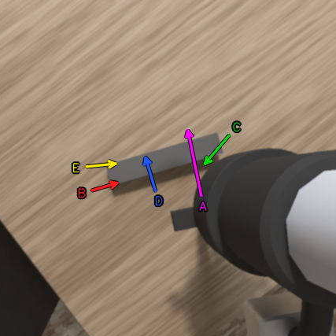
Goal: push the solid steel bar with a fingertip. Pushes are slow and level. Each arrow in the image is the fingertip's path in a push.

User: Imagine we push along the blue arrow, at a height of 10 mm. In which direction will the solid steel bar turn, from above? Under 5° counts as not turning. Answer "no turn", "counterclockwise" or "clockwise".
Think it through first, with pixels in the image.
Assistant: The push goes from (155, 190) to (145, 157).
In the image, it goes mostly up.
The center of mass is at (163, 159).
The push's line passes left of the center of mass.
Pushing up, left of the center of mass, turns it clockwise.
Answer: clockwise
